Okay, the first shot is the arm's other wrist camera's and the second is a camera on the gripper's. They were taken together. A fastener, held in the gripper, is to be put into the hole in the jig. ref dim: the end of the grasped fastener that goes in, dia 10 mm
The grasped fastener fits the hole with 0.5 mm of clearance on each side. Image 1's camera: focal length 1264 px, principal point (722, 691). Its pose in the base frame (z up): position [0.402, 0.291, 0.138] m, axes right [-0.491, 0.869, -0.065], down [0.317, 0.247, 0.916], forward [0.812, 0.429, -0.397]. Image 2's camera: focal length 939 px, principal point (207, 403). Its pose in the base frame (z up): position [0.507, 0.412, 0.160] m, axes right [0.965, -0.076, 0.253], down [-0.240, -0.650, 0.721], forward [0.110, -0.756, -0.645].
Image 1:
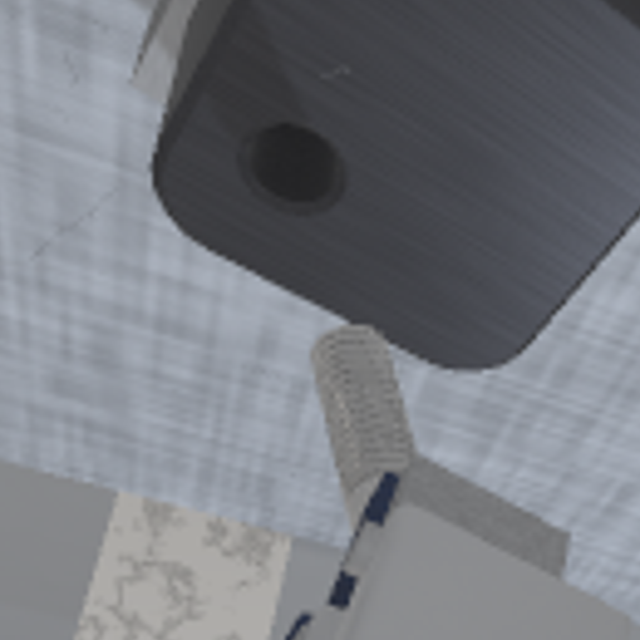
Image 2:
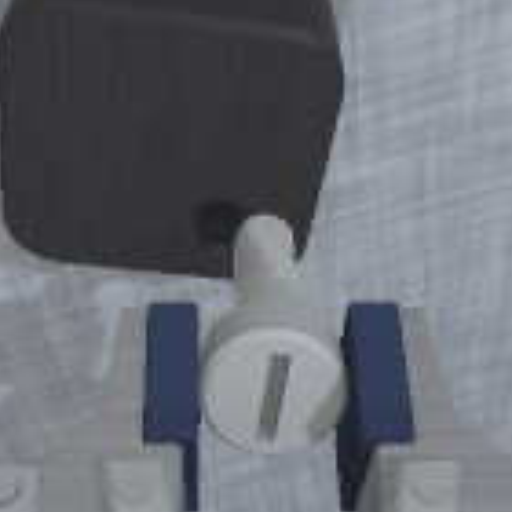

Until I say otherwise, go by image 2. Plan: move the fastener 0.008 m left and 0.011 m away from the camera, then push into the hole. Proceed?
No. Tilt the fastener's back end 14° away from the camera, pivoting on its tip. Then make that move, and guide it straight in.
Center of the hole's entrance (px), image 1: (293, 169)
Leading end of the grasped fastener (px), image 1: (349, 351)
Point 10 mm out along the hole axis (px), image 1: (286, 216)
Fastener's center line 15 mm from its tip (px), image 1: (372, 441)
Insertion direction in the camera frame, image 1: [-0.11, -0.81, 0.57]
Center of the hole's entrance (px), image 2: (218, 226)
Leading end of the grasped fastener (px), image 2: (263, 240)
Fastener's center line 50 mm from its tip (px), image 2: (272, 394)
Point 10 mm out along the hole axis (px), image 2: (218, 257)
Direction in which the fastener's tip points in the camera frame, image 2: [0.03, -0.54, 0.84]
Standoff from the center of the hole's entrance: 0.020 m
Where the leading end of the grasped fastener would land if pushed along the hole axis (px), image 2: (260, 175)
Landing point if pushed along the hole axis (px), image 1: (358, 254)

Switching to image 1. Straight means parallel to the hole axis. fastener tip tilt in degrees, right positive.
-13

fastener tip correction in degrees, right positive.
13

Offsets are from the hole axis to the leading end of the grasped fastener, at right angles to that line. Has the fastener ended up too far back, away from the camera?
Yes

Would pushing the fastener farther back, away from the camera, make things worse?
Yes
